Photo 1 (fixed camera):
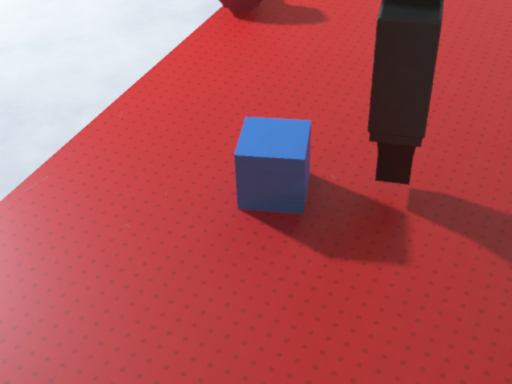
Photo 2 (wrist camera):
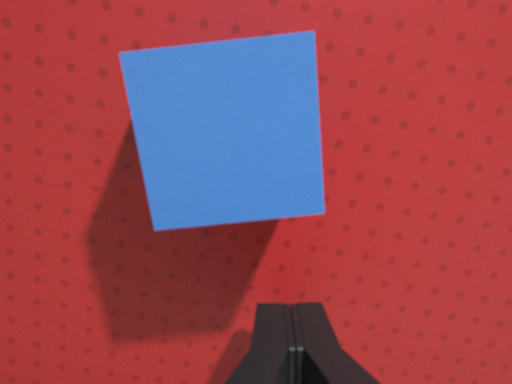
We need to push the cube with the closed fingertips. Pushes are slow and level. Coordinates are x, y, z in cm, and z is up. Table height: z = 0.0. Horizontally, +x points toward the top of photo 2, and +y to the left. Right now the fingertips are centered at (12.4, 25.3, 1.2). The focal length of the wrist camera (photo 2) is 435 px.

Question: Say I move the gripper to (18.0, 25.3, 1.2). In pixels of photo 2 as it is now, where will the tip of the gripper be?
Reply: (294, 154)

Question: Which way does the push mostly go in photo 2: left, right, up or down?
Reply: up

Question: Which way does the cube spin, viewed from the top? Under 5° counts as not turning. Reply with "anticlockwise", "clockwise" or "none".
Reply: anticlockwise
